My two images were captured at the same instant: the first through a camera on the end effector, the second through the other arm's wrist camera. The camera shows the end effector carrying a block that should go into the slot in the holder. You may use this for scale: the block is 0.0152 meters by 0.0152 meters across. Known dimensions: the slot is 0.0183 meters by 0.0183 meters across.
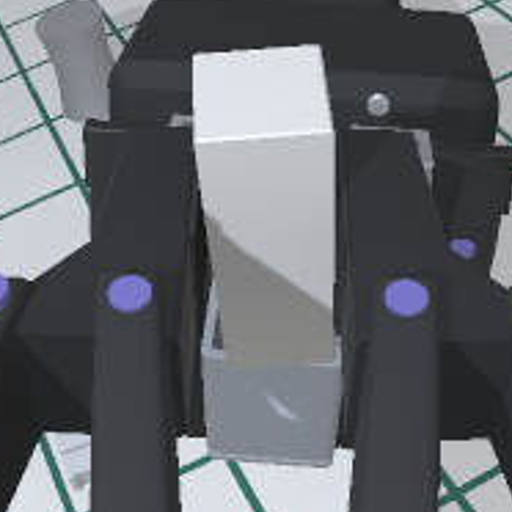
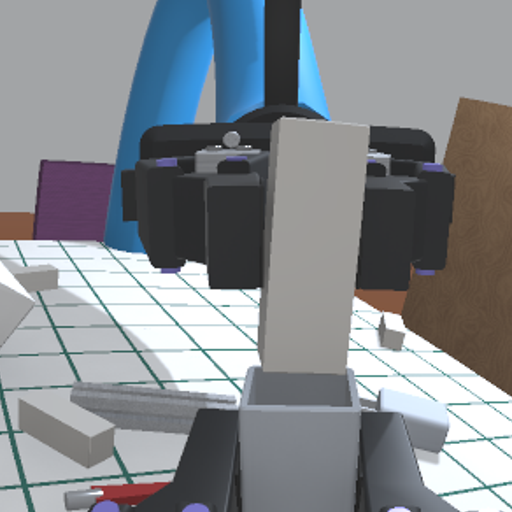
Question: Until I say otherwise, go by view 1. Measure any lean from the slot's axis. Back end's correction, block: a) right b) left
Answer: a
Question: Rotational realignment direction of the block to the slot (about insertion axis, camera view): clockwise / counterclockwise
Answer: clockwise
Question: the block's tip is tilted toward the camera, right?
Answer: no
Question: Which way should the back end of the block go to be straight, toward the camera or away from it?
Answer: Away from the camera, by 3°.
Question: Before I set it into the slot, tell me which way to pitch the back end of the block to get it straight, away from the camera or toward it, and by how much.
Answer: Away from the camera by 3°
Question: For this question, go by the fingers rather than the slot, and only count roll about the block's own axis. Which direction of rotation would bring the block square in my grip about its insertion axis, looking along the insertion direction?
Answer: Clockwise
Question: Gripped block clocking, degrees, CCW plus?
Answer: +4°
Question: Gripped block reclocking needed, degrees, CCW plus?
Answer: -4°
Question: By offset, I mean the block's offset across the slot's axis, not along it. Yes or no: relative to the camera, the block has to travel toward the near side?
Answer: No
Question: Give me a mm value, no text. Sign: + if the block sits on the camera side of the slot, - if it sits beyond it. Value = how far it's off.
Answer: 5.7
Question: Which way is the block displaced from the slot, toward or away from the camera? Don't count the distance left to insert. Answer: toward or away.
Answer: toward
